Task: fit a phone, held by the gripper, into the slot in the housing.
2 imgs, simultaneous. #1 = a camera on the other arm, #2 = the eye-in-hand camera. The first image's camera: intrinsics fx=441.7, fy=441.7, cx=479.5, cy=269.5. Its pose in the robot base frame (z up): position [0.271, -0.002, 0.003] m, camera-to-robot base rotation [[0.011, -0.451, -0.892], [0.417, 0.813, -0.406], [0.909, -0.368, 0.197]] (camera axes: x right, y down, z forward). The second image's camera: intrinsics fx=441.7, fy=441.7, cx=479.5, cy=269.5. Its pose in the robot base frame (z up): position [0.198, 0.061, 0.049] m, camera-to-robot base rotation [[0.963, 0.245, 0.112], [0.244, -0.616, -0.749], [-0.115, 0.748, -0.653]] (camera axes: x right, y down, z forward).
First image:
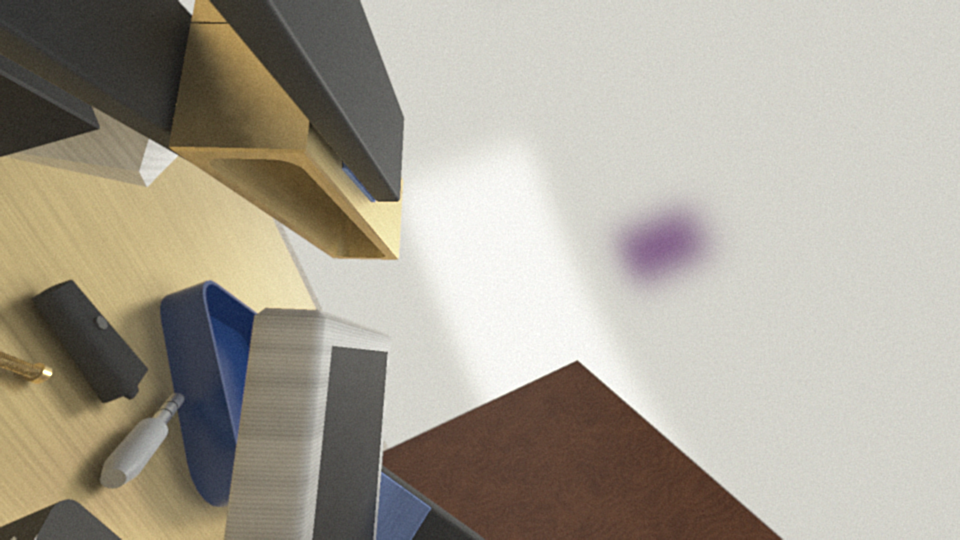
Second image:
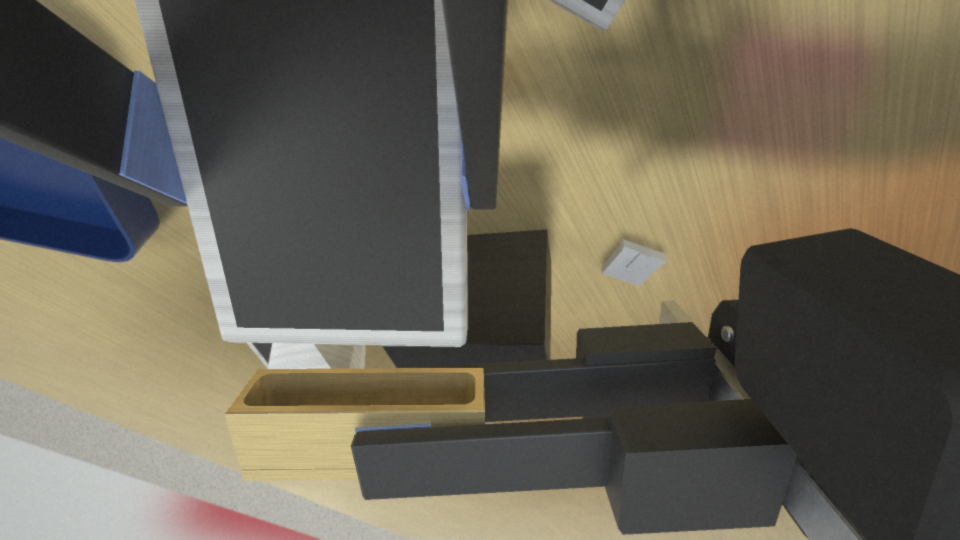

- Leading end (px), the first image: [344, 324]
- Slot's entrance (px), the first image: [323, 224]
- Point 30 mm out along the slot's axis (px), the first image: [309, 363]
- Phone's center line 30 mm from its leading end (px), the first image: [329, 477]
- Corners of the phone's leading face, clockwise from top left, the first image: [264, 307], [319, 309], [387, 333], [358, 332]
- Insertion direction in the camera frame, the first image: [0.03, -0.98, 0.20]
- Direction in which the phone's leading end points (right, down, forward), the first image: [0.04, -0.98, 0.20]
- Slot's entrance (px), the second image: [363, 388]
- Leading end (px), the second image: [348, 336]
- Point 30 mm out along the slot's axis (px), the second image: [351, 295]
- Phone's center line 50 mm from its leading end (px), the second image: [322, 132]
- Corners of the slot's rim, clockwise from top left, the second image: [261, 373], [475, 372], [475, 404], [238, 406]
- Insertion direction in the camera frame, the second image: [0.00, 0.92, 0.40]
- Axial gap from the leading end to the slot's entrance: 21.8 mm
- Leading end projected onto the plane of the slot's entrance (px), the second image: [357, 403]
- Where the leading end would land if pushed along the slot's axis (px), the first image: [353, 225]

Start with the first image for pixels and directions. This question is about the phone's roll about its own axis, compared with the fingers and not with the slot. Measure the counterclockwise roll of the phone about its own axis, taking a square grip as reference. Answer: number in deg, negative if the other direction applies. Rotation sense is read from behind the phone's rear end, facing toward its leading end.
0

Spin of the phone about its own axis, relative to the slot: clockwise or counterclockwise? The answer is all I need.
Clockwise

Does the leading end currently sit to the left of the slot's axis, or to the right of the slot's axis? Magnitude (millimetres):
Right, 6.1 mm

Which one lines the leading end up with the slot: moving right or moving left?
Left

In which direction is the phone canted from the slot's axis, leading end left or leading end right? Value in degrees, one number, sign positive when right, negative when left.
1
